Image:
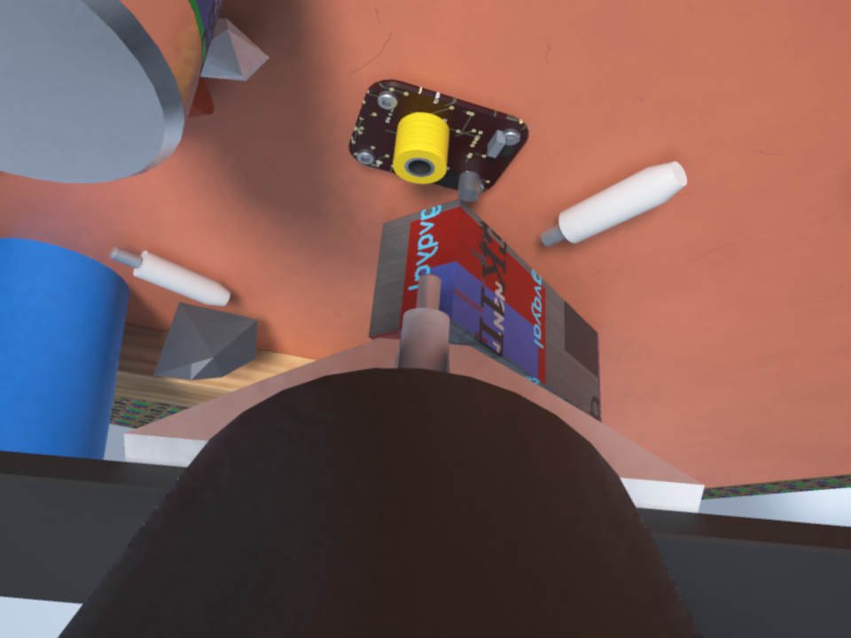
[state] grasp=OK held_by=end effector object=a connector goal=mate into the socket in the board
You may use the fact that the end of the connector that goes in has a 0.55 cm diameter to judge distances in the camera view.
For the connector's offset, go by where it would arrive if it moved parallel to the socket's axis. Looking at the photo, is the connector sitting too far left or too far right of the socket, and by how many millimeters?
Too far right, 5.4 mm
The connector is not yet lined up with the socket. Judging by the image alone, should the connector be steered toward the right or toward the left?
Toward the left
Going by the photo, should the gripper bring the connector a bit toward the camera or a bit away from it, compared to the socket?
A bit toward the camera, 3.2 mm.
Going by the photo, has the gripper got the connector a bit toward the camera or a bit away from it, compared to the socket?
A bit away from the camera, 3.2 mm.
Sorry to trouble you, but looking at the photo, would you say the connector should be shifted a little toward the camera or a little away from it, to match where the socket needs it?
toward
